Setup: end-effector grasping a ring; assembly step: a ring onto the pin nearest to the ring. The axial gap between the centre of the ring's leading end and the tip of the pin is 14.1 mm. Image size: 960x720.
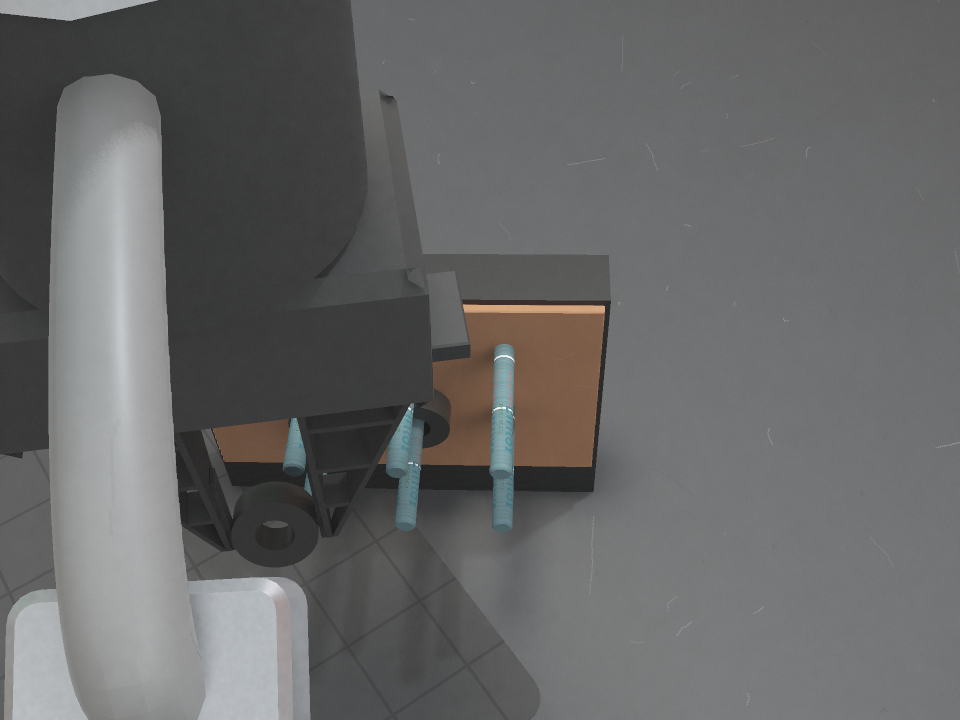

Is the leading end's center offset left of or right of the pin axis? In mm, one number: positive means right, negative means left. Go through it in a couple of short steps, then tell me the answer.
Leading end at [276, 513], pin at [293, 471]
Gap along the axis ≈ 14.1 mm
Pushed straight on, it lands at [283, 473]
Its miss has a component of 9.2 px left
Scale that way ≈ 3.31 px/mm
Offset = 9.2 / 3.31 = 2.8 mm
=> -2.8
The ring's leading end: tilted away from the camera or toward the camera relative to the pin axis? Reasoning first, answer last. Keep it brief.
Leading end at [276, 513]
10 mm back along its center line: [275, 536]
If it were straight, that would be at [271, 542]
The difference has a component of 5.6 px toward the camera
At about 1.69 px/mm, that's 5.6 / 1.69 = 3.3 mm
Its tail end leans asin(3.3 / 10) = 19° that way, so its leading end points away from the camera
=> away
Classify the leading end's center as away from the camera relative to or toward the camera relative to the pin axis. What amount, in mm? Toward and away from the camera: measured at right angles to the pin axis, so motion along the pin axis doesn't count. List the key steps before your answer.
Leading end at [276, 513], pin at [293, 471]
Gap along the axis ≈ 14.1 mm
Pushed straight on, it lands at [283, 473]
Its miss has a component of 3.9 px away from the camera
Scale that way ≈ 1.77 px/mm
Offset = 3.9 / 1.77 = 2.2 mm
=> away, 2.2 mm
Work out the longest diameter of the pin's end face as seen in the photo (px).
18 px
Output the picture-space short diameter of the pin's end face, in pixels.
10 px
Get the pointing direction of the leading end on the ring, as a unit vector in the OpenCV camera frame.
[-0.12, -0.54, 0.83]
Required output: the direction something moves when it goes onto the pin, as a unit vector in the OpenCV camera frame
[0.04, -0.77, 0.63]
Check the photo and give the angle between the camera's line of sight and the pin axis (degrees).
58°
